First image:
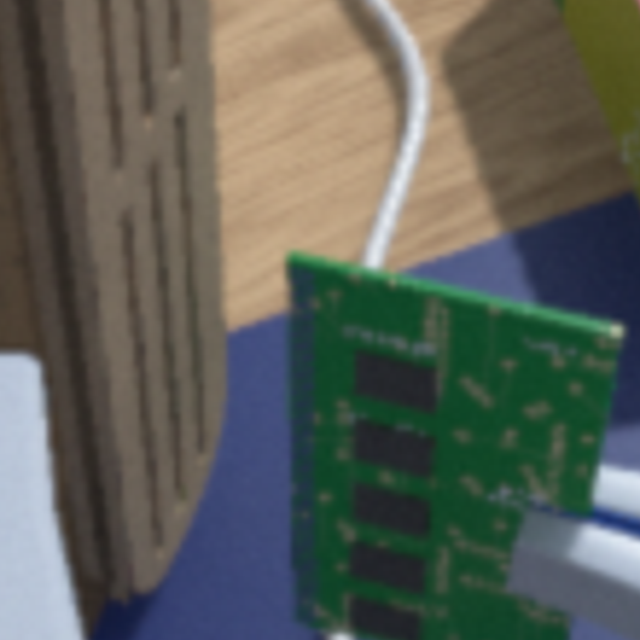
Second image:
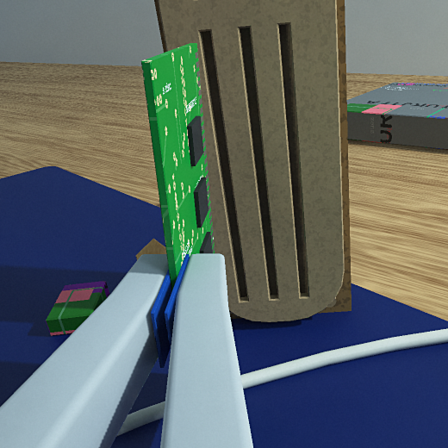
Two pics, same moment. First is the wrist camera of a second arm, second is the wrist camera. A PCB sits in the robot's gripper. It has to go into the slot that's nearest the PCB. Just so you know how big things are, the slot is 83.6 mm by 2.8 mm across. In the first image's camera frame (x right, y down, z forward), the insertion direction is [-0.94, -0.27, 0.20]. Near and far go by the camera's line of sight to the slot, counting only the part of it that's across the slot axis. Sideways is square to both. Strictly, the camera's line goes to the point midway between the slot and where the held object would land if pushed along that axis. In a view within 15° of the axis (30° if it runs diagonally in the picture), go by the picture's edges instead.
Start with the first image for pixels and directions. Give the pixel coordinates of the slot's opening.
[144, 402]
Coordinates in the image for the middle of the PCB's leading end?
[291, 455]
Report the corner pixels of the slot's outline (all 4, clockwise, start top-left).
[129, 210], [163, 545], [157, 558], [121, 224]
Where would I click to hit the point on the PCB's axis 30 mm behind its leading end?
[486, 505]
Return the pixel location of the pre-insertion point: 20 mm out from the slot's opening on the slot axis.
[268, 435]
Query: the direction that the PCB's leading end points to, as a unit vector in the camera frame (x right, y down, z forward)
[-0.94, -0.25, 0.23]
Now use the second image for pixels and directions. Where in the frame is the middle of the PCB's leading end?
[208, 214]
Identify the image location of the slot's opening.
[227, 184]
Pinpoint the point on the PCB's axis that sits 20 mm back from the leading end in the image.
[196, 243]
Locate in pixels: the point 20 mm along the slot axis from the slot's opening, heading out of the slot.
[219, 208]
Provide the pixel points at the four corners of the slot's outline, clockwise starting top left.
[200, 35], [210, 34], [247, 299], [239, 299]
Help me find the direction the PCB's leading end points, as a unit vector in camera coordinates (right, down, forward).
[0.00, -0.49, 0.87]
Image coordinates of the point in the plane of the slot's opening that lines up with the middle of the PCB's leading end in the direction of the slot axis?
[219, 184]
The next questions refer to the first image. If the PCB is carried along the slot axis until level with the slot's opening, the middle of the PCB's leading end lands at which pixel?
[138, 414]
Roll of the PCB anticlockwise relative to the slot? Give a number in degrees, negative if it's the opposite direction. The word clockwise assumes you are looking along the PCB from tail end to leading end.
-4
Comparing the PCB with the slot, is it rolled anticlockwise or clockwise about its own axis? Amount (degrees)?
clockwise, 4 deg
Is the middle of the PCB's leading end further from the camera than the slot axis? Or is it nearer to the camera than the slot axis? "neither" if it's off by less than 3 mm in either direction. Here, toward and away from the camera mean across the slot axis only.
neither
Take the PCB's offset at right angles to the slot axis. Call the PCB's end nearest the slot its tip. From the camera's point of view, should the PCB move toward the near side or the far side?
Toward the far side.
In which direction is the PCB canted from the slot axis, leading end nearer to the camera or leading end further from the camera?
further
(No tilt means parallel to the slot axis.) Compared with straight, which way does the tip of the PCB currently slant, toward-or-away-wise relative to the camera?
Away from the camera
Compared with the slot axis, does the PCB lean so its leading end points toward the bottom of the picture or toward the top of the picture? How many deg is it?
down, 1 deg
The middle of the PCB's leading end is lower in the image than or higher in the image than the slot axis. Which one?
lower
